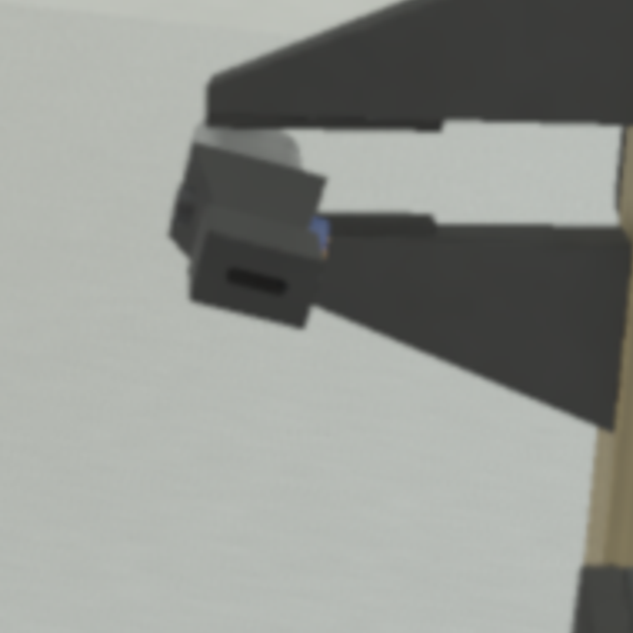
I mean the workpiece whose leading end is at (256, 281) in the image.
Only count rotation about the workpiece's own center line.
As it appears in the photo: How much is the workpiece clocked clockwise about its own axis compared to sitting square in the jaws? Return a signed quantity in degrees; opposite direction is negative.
13.8
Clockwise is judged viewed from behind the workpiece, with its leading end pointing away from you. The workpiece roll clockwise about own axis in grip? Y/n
No
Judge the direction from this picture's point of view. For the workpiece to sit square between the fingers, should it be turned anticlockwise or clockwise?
Anticlockwise
